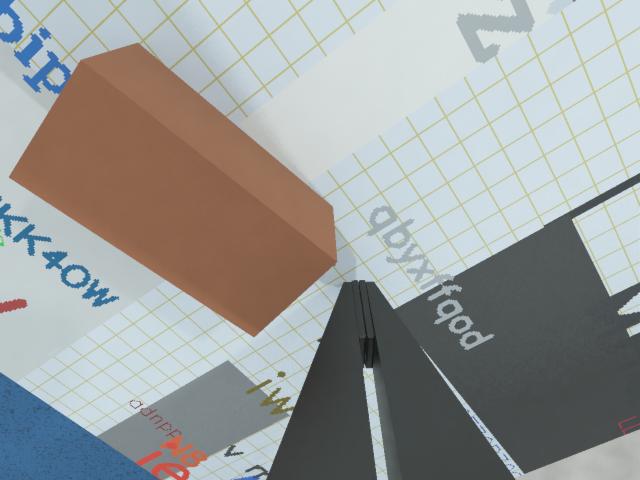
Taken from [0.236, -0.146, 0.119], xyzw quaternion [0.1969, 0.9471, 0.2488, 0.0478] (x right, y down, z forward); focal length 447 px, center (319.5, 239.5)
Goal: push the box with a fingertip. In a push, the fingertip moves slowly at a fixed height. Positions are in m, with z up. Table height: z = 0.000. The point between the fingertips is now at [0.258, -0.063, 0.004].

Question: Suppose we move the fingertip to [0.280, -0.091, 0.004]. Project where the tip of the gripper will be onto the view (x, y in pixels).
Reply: [255, 248]

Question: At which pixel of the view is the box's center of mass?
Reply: [197, 194]

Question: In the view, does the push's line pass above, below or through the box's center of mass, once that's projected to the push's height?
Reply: Below it

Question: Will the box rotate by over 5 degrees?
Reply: Yes
